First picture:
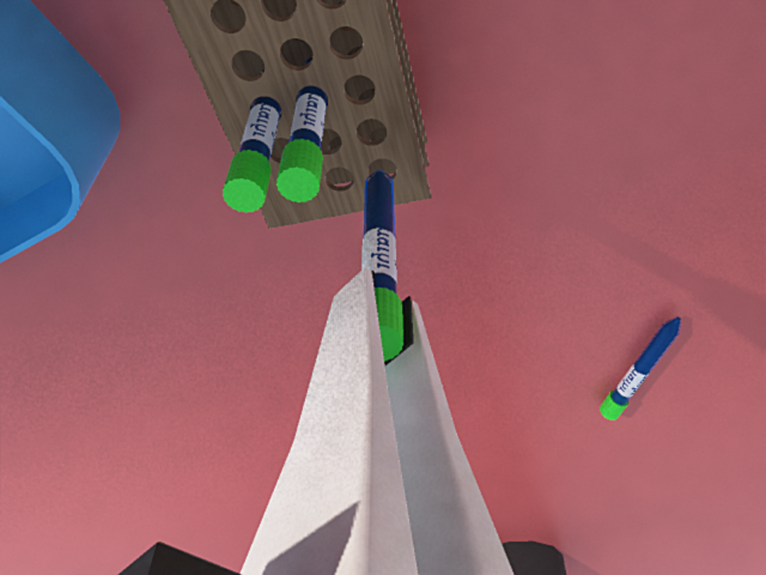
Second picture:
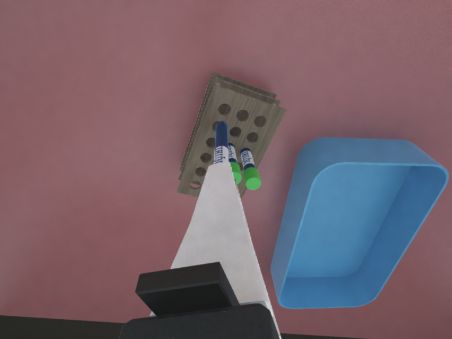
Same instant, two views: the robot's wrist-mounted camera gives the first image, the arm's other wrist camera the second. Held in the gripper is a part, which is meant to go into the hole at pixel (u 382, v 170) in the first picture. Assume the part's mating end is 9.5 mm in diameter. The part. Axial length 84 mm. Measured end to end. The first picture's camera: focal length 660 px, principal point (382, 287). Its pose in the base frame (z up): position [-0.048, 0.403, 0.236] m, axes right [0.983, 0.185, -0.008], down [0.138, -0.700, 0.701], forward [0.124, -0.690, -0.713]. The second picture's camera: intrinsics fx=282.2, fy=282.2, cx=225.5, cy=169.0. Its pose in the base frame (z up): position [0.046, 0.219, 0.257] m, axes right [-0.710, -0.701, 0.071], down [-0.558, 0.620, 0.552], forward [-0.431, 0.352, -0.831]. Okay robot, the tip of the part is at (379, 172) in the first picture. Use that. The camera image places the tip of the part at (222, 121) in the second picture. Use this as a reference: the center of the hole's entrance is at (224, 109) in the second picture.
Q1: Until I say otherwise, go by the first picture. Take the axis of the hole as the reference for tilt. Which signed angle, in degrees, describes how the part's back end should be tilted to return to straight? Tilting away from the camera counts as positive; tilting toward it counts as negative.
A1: +6.2°
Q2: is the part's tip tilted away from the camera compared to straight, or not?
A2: yes
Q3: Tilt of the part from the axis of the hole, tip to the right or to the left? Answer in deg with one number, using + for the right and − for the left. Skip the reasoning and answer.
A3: -0.5
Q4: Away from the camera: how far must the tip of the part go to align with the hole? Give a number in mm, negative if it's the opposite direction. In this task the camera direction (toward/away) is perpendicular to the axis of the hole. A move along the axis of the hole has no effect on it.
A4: 6.4
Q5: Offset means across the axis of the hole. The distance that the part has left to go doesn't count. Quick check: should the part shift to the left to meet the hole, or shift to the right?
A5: It should shift to the right.
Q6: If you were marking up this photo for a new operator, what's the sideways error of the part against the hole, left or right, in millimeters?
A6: Left, 1.1 mm
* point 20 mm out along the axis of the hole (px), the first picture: (382, 205)
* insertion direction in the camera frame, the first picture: [0.01, -0.70, 0.71]
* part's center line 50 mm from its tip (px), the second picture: (221, 159)
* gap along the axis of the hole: 10.1 mm
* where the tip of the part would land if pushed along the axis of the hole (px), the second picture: (221, 116)
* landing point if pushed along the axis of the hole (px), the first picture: (379, 155)
